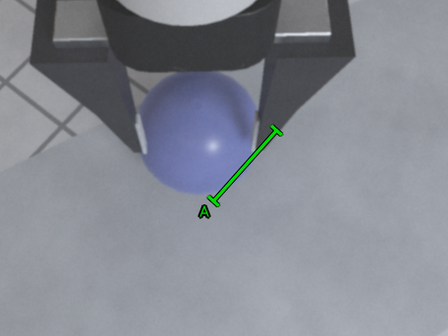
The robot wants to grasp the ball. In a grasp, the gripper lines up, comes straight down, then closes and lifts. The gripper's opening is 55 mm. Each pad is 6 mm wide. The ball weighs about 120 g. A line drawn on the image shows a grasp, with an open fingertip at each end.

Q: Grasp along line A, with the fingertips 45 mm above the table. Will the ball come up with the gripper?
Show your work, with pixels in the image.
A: Open fingertips: (213, 201) and (276, 130)
Way in: clear.
The fingers overlap it by 8 mm from their tips.
They meet a corner or a slope.
That's too steep for friction to hold.
Answer: No.
